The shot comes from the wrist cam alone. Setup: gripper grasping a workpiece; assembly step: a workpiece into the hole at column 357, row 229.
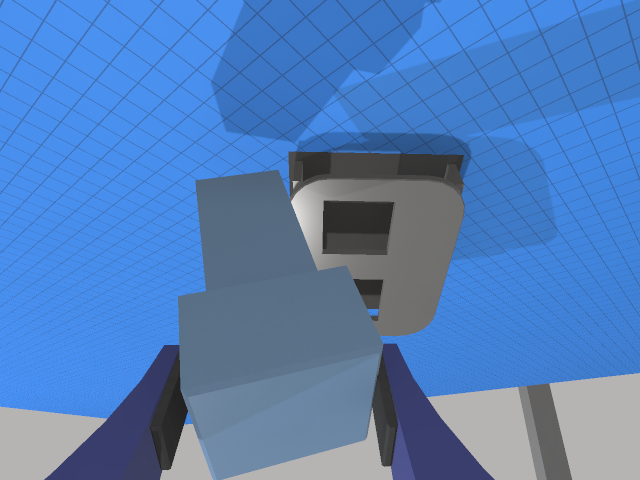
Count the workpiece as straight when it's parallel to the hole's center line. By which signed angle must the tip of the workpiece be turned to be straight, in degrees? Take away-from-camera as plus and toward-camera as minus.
-2°
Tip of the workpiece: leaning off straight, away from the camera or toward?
Away
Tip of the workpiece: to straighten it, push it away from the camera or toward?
Toward
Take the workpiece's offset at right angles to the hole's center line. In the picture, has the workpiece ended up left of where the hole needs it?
Yes
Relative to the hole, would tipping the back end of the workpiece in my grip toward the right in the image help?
No
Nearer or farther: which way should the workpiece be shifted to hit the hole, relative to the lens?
Farther
